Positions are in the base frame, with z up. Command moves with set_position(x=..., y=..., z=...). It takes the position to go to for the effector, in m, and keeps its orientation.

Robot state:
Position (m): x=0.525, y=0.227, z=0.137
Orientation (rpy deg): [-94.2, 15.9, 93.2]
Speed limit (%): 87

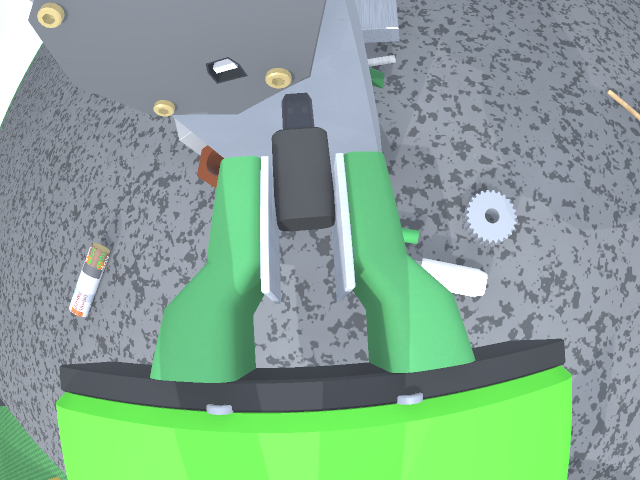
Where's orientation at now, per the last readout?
[-94.2, 15.9, 93.2]
